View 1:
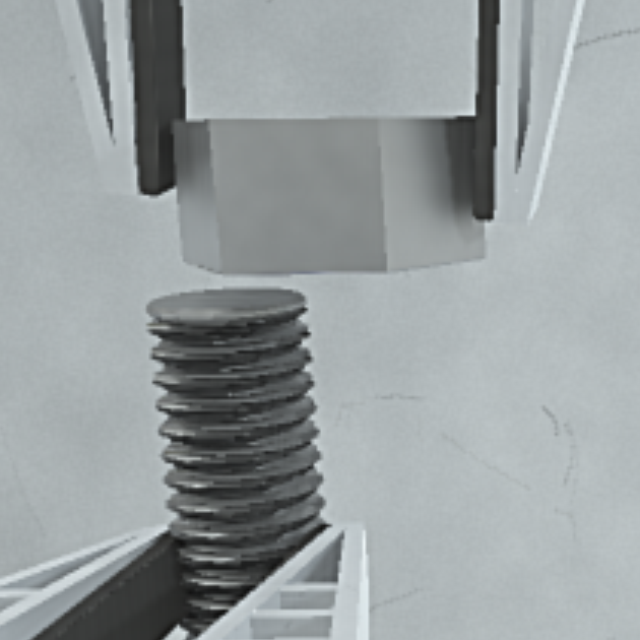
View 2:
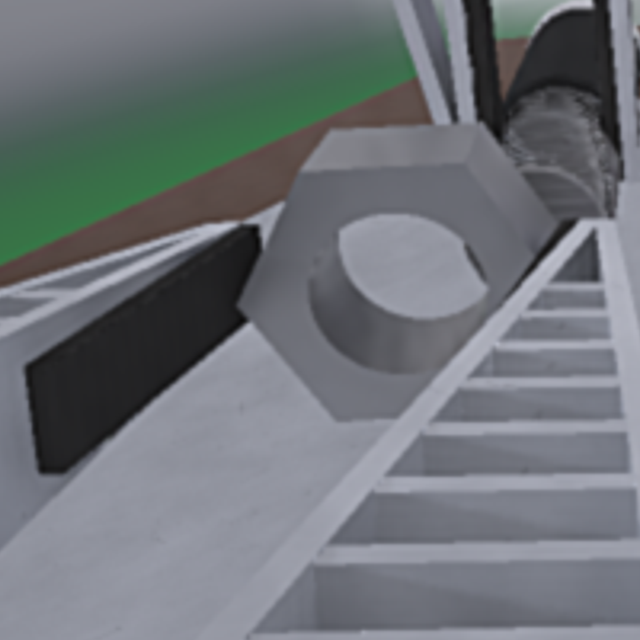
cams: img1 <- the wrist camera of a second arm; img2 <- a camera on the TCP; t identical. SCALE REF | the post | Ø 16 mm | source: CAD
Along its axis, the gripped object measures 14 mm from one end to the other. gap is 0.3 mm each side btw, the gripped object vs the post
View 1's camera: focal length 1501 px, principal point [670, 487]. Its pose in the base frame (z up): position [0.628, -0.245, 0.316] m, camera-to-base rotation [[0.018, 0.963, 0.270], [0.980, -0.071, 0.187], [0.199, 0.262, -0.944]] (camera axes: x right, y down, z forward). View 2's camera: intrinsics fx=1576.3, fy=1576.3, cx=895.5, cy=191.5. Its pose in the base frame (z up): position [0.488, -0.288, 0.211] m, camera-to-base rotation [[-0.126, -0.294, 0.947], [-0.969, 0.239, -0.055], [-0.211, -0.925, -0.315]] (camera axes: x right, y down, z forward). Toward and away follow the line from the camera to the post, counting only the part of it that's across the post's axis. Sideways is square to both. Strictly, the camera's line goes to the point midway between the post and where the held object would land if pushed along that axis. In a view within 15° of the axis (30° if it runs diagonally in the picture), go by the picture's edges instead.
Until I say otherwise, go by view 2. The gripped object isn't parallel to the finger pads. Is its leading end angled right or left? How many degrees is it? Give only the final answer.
5 deg left
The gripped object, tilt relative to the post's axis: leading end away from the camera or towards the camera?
Towards
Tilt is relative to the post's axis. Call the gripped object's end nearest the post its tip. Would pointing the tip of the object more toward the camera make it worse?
Yes
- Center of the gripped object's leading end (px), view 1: [334, 261]
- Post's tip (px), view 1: [226, 298]
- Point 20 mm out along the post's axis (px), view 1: [206, 89]
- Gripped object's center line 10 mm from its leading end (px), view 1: [327, 156]
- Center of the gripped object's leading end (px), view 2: [422, 244]
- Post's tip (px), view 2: [536, 236]
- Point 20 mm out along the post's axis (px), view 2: [517, 304]
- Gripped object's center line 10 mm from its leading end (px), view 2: [405, 281]
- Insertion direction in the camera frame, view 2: [-0.13, -0.29, 0.95]
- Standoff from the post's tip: 3.5 mm
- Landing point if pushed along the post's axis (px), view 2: [427, 233]
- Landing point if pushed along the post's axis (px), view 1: [337, 297]
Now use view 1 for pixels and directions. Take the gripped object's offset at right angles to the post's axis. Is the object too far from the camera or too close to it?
Too close to the camera, by 3.7 mm.
